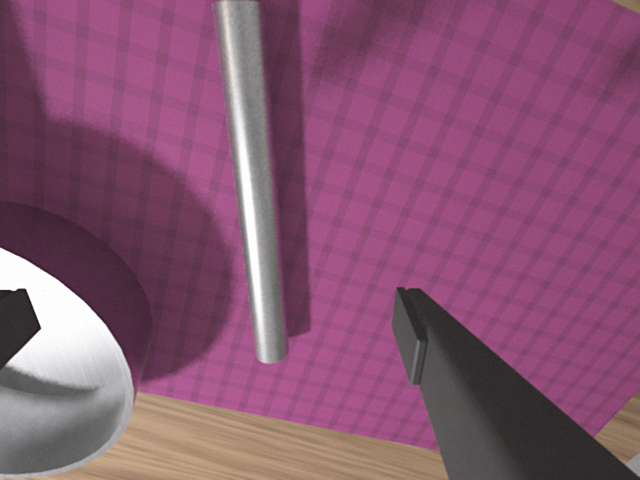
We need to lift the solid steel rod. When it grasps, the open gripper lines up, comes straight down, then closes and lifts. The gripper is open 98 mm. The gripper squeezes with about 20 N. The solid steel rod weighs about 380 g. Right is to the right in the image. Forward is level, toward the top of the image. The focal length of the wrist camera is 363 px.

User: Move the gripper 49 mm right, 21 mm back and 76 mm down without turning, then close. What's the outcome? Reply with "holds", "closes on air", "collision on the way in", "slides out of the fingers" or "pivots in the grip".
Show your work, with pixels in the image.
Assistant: Open fingertips: [257, 248] and [454, 248]
Their height above the table: 11 mm
Way in: a finger hits the solid steel rod at [253, 243].
Answer: collision on the way in
